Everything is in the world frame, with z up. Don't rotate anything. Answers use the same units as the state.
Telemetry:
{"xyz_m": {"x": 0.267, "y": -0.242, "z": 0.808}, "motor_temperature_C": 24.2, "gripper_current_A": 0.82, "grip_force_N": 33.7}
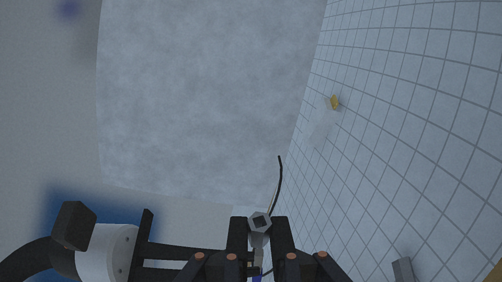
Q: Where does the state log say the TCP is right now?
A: {"x": 0.267, "y": -0.242, "z": 0.808}
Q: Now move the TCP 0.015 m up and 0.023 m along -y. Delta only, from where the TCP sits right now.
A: {"x": 0.000, "y": -0.023, "z": 0.015}
